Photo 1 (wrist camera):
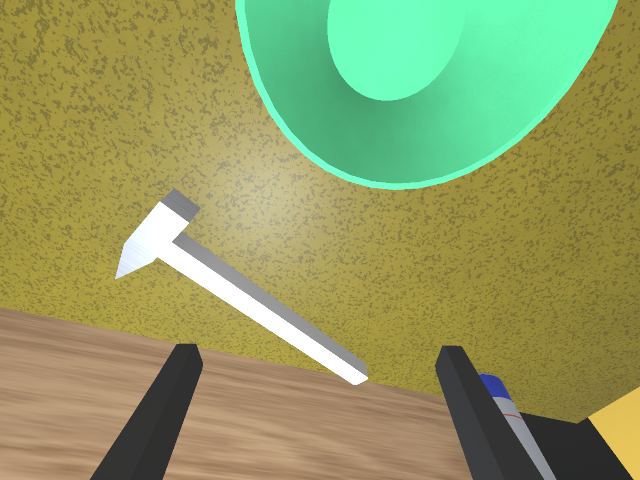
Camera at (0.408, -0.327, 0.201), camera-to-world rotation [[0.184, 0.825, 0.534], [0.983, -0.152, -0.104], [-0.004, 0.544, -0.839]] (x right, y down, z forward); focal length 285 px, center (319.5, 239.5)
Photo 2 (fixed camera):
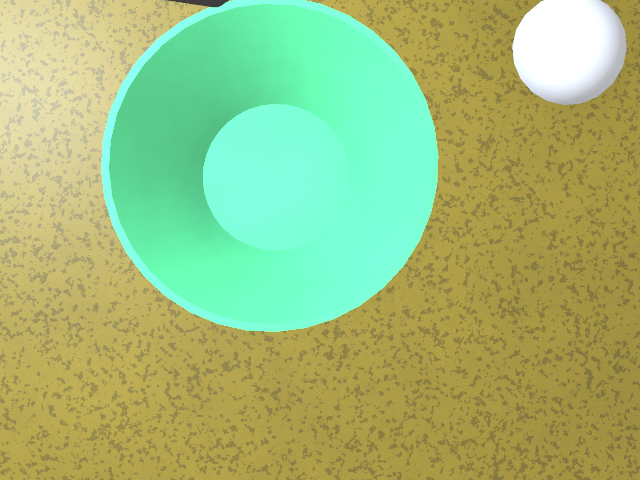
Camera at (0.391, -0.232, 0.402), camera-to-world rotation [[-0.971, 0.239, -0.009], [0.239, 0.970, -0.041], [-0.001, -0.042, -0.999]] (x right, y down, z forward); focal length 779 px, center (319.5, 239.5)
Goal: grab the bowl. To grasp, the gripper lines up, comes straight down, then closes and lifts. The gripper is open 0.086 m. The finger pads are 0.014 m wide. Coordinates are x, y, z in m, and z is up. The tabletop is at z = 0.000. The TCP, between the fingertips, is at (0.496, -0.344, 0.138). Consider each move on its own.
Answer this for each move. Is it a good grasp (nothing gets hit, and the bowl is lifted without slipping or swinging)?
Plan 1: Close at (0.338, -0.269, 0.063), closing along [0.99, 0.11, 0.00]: No
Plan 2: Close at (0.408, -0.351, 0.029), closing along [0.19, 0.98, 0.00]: No
